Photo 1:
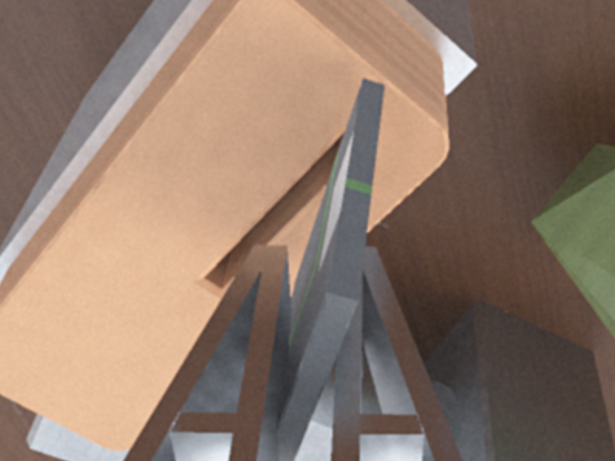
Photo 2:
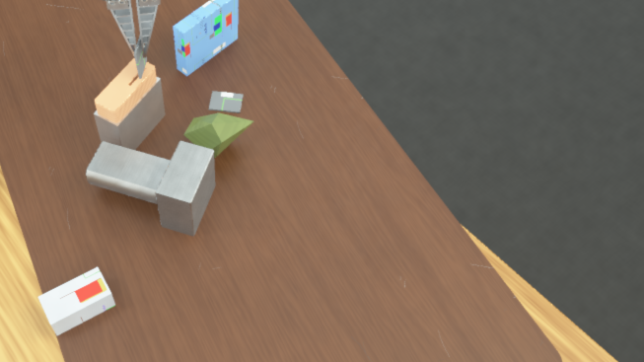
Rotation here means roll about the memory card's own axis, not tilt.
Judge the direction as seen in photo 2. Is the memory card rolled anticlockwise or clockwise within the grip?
Clockwise
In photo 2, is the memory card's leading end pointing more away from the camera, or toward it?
Away
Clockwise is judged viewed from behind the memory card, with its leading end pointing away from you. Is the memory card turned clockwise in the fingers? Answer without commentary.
Yes
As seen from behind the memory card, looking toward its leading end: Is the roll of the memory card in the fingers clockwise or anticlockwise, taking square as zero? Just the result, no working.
Clockwise
